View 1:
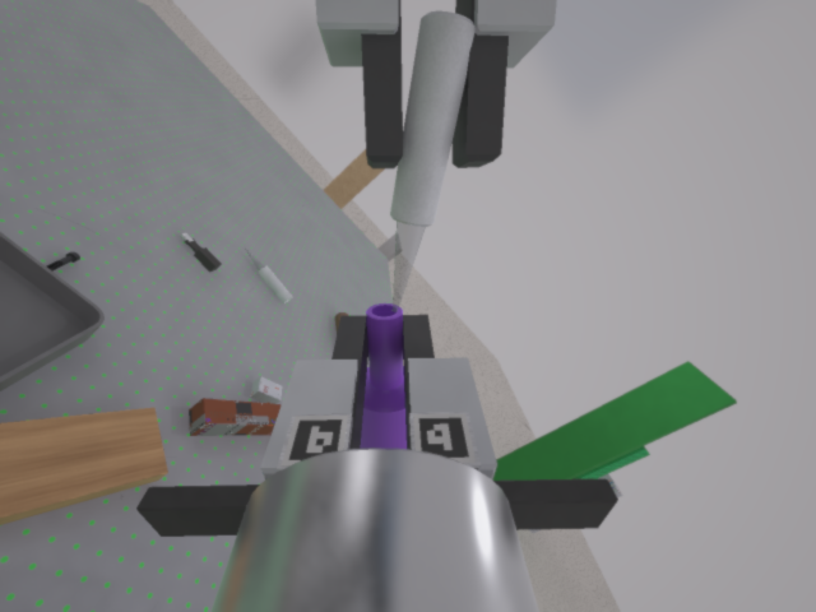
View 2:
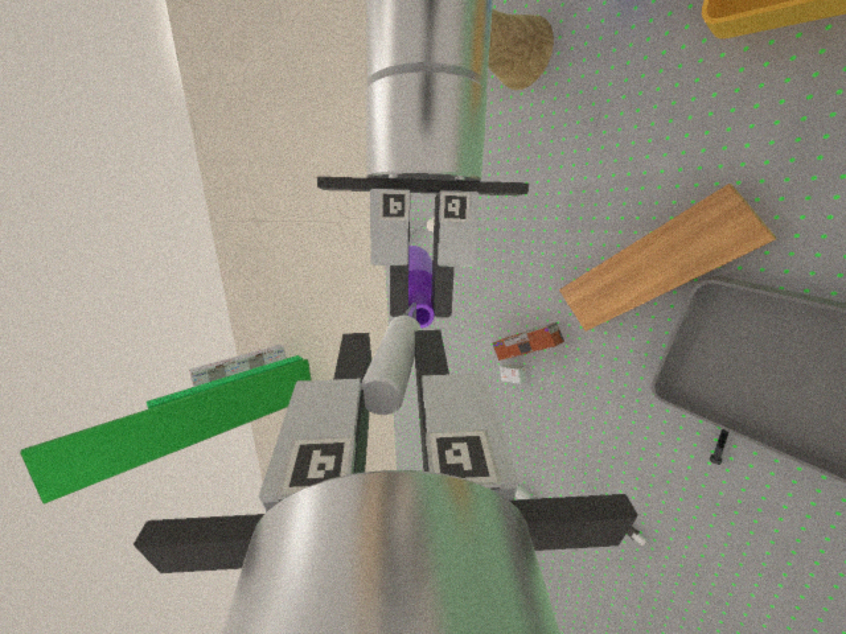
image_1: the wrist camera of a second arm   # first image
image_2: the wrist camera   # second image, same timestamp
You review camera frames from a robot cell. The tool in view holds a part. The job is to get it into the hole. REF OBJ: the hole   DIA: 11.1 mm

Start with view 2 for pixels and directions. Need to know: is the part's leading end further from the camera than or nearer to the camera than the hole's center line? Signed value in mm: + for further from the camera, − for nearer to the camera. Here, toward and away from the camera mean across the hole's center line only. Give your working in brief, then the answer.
View 2: leading end at (414,303), hole at (421,316)
View 1: leading end at (394,311), hole at (384,310)
Let g be the gap along the axis, d the offset away from view 2's camera, and s the offset to the right in view 2
s ≈ -2.7 mm
In view 2 it looks -7.8 mm out along the axis: 0.39 g + 0.92 d + 0.02 s = -7.8
In view 1 it looks -0.3 mm out along the axis: 0.89 g + 0.45 d - 0.06 s = -0.3
Solving: g = 4.8 mm, d = -10.4 mm
Answer: -10.4
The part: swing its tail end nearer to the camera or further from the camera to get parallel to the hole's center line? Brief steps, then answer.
Leading end at (414,303)
50 mm back along its center line: (400,343)
If it were straight, that would be at (420,344)
The difference has a component of 2.8 px nearer to the camera
At about 2.02 px/mm, that's 2.8 / 2.02 = 1.4 mm
Its tail end leans asin(1.4 / 50) = 2° that way, so its leading end points further from the camera
Answer: further
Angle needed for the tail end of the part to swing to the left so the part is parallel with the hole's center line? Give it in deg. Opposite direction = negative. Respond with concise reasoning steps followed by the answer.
Leading end at (414,303)
50 mm back along its center line: (400,343)
If it were straight, that would be at (420,344)
The difference has a component of 19.7 px to the left
At about 2.27 px/mm, that's 19.7 / 2.27 = 8.7 mm
Its tail end leans asin(8.7 / 50) = 10° that way, so its leading end points to the right
Answer: -10
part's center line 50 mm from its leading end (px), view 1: (420,176)
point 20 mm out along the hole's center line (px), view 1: (383,265)
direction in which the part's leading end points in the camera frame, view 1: [-0.17, 0.89, 0.43]
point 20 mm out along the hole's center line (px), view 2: (423,330)
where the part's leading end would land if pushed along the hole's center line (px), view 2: (414,301)
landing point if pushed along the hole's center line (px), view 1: (395,321)
